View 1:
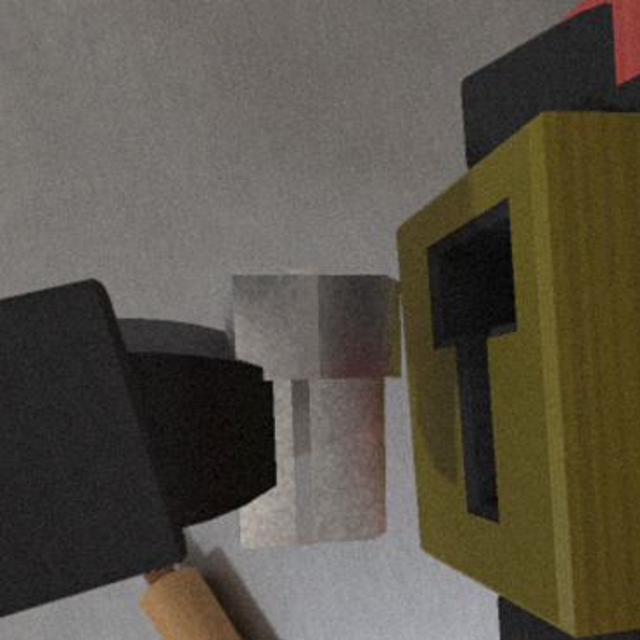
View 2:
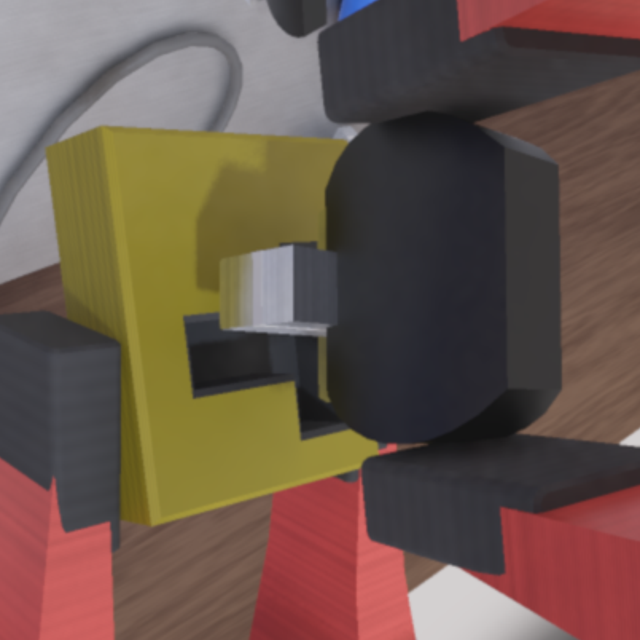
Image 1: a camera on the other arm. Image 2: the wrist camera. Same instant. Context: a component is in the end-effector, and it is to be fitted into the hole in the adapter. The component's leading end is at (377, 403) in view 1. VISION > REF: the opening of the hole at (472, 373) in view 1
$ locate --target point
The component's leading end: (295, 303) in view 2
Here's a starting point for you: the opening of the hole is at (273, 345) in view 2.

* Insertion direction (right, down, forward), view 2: [-0.70, -0.01, 0.71]
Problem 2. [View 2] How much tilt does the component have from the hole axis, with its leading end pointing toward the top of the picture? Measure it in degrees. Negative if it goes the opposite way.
-1
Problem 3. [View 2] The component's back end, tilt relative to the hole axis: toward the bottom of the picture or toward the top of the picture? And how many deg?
1° up
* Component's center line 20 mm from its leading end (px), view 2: (411, 288)
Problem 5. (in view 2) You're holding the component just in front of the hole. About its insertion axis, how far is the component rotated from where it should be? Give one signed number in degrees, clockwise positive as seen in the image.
+9°
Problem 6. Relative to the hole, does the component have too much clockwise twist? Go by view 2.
Yes.
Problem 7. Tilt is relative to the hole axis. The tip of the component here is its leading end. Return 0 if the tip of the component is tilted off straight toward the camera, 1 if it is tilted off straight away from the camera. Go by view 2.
0
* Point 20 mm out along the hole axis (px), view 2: (374, 341)
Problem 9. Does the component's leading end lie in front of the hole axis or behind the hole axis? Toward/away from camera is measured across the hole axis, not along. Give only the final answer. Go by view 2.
In front
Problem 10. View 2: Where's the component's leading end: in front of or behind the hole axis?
In front
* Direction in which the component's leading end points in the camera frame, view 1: [0.96, -0.05, 0.27]
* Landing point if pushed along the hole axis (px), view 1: (458, 397)
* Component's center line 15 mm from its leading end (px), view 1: (221, 408)
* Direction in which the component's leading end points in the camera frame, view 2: [-0.73, 0.02, 0.69]
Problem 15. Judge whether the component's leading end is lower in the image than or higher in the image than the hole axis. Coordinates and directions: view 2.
Higher
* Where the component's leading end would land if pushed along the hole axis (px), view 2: (256, 306)
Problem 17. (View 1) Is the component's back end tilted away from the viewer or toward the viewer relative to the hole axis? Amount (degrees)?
1° away
